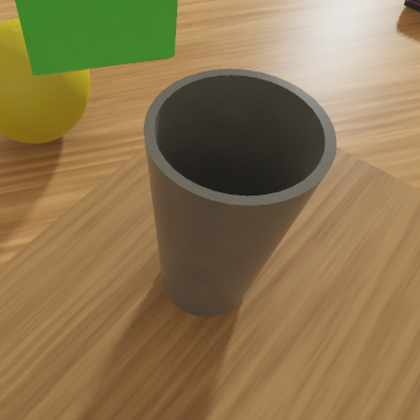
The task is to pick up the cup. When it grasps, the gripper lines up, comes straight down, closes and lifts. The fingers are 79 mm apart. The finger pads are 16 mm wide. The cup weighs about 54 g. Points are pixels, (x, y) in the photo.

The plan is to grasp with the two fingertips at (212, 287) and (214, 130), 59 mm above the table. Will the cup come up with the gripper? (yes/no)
yes
